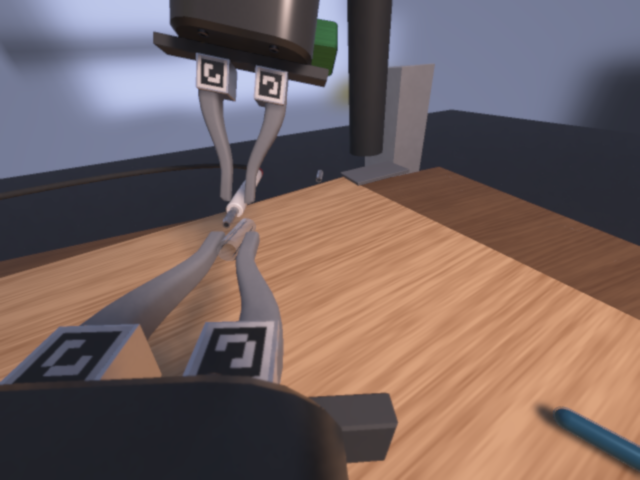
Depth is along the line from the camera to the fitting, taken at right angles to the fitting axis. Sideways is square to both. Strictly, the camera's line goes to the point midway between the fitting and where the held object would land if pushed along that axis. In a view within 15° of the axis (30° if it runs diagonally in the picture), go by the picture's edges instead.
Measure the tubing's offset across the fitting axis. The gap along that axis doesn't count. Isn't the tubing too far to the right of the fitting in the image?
Yes

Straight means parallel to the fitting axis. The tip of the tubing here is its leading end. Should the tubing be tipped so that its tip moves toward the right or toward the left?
Its tip should move toward the left.

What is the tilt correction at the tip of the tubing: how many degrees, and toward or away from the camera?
8.3° toward the camera

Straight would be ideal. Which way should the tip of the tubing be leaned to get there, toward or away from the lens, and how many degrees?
Toward the lens, 8.3°
